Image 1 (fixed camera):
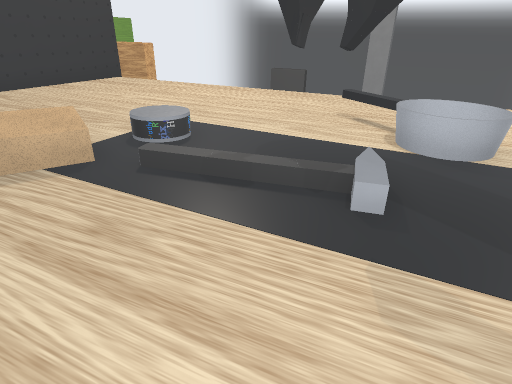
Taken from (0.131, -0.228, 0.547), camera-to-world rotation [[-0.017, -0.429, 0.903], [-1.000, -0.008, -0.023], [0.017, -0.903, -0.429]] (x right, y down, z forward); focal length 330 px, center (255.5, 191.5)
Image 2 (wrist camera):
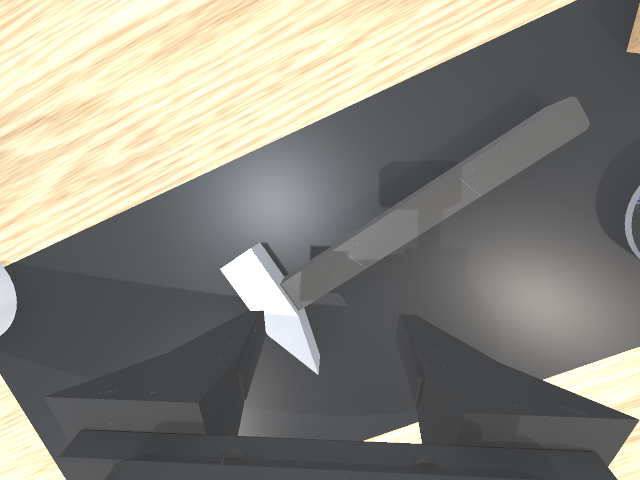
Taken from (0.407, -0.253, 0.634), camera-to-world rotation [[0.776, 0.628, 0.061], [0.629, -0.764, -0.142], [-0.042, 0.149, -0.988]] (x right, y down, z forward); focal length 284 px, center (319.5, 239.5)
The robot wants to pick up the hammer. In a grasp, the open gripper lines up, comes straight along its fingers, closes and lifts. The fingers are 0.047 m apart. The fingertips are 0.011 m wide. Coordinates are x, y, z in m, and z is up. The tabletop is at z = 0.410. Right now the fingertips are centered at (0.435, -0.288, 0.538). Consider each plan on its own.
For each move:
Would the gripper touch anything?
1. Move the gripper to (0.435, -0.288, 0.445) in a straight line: No.
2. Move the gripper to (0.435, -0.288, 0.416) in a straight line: Yes.
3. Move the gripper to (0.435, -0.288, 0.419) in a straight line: Yes.
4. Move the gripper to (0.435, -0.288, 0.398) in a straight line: Yes.
